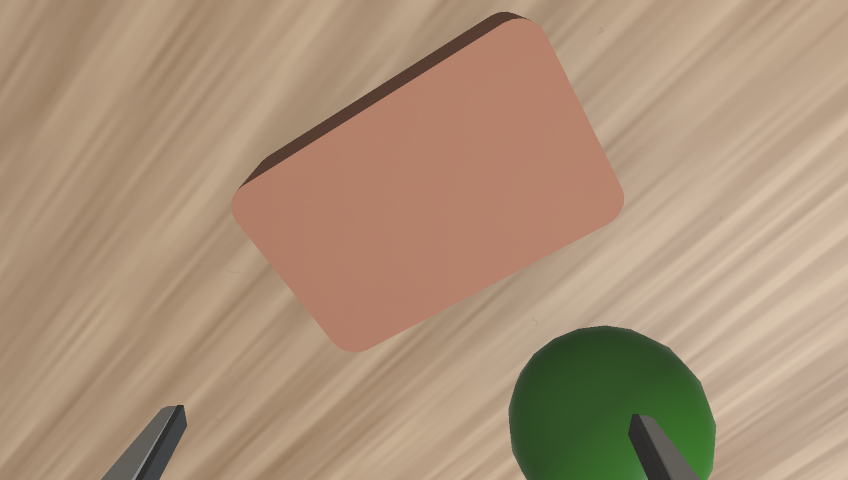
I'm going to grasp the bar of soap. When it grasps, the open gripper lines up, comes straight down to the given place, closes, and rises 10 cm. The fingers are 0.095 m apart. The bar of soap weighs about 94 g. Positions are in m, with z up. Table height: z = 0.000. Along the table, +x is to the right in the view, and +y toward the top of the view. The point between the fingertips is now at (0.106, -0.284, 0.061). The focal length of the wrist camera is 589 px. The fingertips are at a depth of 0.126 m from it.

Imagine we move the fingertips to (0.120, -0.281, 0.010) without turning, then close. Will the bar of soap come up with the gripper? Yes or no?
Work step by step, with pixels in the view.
Open fingertips: (296, 286) and (621, 294)
Their height above the table: 0.010 m
Way in: clear.
The fingers overlap it by 0.015 m from their tips.
They meet a corner or a slope.
That's too steep for friction to hold.
Answer: No

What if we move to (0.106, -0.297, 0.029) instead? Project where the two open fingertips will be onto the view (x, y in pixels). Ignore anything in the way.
(236, 371) and (585, 378)

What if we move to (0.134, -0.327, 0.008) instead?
(354, 408) and (644, 414)

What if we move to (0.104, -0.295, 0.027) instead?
(233, 362) and (578, 369)

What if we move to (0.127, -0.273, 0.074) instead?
(266, 413) and (770, 423)
